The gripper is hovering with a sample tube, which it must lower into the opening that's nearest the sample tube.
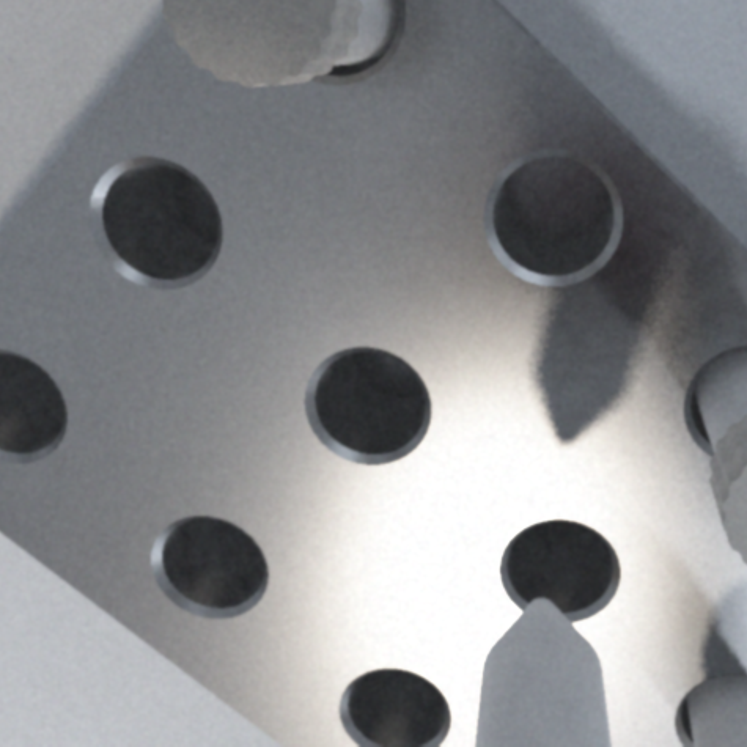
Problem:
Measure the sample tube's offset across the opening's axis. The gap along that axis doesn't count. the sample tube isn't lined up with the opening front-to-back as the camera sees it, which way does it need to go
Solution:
back, away from the camera
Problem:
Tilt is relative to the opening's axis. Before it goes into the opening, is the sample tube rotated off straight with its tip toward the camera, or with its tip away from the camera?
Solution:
It's rotated with its tip away from the camera.
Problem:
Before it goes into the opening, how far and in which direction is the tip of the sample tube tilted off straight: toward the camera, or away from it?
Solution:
4° away from the camera
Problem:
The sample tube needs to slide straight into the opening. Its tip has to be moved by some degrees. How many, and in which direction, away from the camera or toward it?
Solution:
4 degrees, toward the camera.
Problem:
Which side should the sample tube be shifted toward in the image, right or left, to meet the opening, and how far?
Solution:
Right, 2.2 mm
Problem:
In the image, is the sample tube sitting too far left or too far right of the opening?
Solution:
Left
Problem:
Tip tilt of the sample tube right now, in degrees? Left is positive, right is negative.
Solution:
+3°
